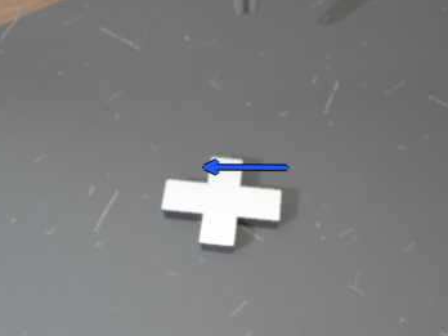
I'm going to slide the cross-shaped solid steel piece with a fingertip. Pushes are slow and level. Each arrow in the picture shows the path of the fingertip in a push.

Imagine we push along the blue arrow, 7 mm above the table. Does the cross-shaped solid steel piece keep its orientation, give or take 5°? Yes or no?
No
